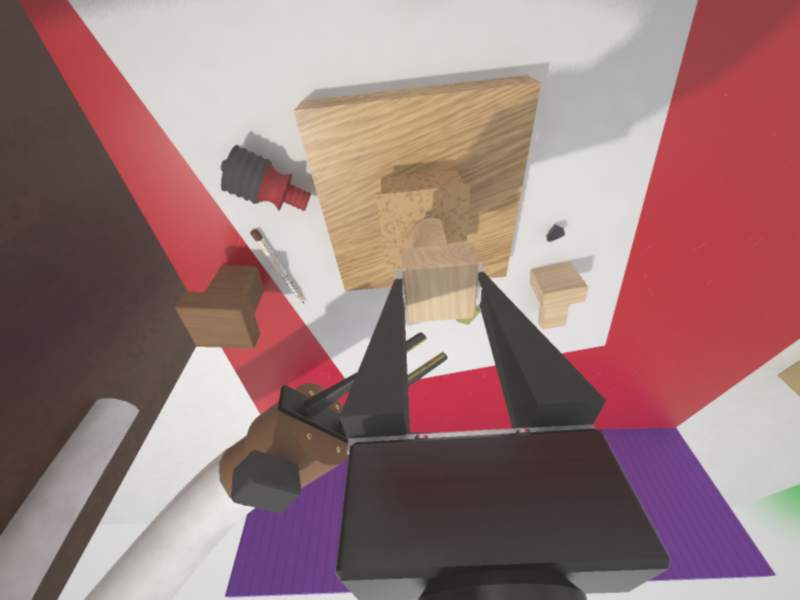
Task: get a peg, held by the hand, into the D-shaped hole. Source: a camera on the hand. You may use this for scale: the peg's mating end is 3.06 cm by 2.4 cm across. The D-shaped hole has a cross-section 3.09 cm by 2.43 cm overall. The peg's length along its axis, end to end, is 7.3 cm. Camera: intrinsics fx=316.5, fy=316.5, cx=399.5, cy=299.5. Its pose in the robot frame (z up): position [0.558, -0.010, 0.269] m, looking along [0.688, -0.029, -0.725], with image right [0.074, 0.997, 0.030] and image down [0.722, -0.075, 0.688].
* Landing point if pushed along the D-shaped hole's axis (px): (429, 234)
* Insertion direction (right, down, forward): [-0.03, -0.69, 0.73]
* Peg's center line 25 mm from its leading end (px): (433, 252)
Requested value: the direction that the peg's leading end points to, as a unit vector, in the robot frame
[0.06, 0.01, -1.00]
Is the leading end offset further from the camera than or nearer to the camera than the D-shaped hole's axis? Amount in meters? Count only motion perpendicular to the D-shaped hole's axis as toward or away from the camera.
0.0000 m
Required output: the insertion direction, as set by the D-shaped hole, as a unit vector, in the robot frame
[0.00, 0.00, -1.00]
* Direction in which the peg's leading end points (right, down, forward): [-0.02, -0.64, 0.77]
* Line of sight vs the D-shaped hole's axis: 32.6°
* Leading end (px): (430, 235)
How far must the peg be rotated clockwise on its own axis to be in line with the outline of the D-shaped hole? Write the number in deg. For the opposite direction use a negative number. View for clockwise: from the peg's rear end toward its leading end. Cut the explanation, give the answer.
0.0
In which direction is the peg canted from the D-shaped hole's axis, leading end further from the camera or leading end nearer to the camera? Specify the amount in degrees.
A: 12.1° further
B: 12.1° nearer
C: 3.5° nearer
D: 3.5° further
D
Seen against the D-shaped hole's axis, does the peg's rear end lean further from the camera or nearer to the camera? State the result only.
Nearer
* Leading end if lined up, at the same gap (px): (430, 235)
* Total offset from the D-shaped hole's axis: 0.0001 m
